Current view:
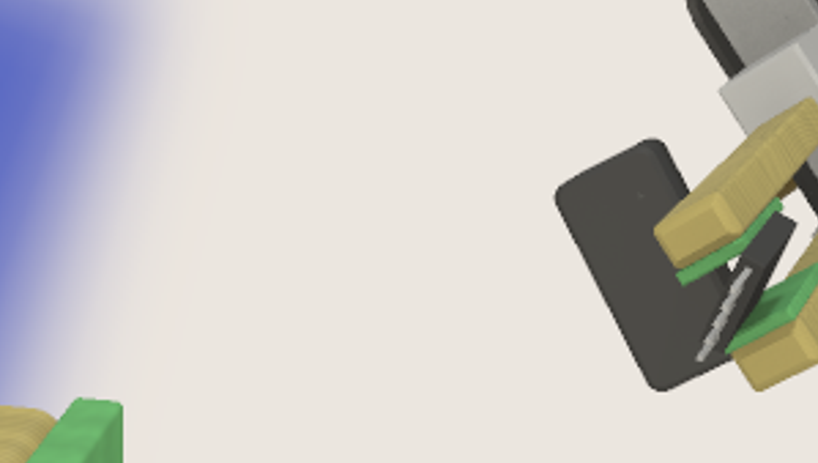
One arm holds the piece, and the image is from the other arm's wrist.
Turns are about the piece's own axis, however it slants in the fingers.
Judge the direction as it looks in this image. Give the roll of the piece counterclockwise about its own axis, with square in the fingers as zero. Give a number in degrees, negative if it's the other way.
31
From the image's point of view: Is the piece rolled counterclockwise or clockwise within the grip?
Counterclockwise
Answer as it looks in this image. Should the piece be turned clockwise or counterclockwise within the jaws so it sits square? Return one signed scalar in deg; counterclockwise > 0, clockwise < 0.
-31
